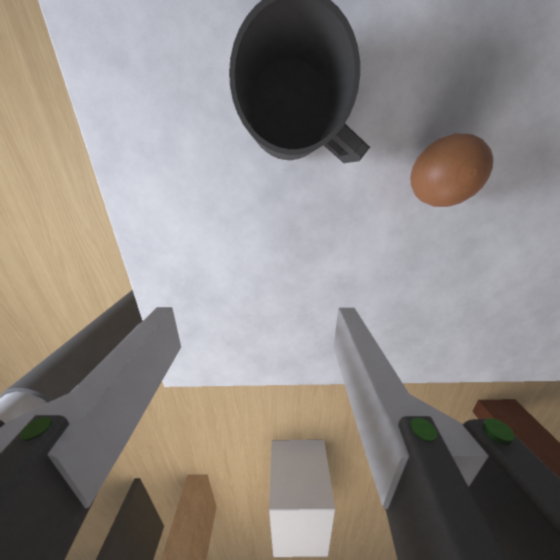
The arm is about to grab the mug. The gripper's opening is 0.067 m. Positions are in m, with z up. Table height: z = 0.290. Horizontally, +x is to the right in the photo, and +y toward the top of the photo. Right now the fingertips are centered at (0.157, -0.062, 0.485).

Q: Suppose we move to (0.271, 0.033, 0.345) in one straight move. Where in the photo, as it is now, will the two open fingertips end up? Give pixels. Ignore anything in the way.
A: (368, 124) and (452, 124)

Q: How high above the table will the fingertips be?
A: 0.055 m

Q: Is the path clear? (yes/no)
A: no
